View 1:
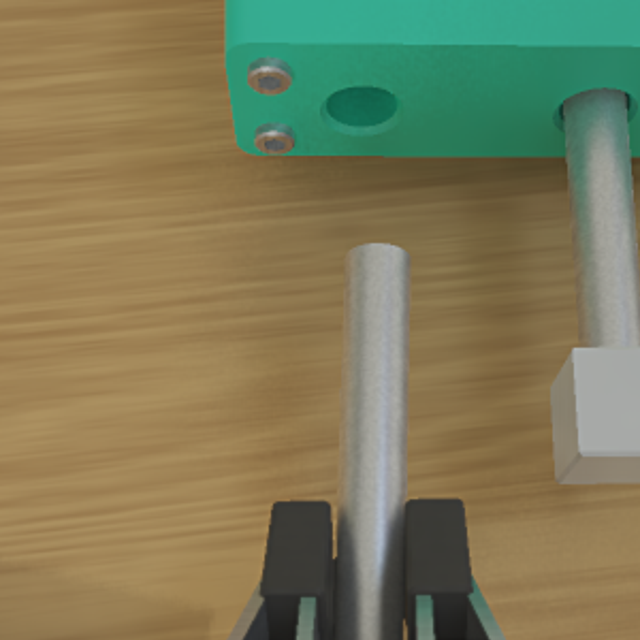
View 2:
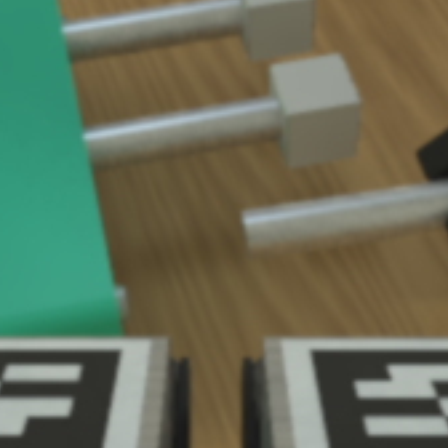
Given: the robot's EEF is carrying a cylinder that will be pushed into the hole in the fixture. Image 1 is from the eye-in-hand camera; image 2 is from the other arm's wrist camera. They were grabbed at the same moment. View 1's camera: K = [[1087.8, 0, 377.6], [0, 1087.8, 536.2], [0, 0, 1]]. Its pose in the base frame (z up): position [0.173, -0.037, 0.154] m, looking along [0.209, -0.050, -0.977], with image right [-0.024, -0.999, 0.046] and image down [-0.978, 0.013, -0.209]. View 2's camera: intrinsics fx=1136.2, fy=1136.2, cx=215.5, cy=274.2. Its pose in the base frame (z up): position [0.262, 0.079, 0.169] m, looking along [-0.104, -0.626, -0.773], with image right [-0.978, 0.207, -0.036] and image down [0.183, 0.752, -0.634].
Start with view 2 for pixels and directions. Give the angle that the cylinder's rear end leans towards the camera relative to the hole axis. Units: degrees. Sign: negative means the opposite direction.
2

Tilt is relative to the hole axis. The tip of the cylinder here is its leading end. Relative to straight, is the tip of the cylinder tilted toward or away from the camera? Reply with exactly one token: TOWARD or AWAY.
AWAY

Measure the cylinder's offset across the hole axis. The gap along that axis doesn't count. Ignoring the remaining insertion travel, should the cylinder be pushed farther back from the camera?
Yes.
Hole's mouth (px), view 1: [362, 112]
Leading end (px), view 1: [377, 259]
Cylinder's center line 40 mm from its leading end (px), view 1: [370, 566]
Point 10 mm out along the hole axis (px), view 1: [363, 179]
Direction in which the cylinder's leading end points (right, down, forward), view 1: [0.02, -0.98, 0.22]
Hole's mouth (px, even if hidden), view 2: [110, 281]
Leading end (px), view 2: [244, 235]
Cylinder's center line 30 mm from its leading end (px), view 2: [418, 208]
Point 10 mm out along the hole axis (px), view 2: [169, 270]
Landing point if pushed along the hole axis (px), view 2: [107, 261]
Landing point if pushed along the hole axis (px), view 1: [373, 96]
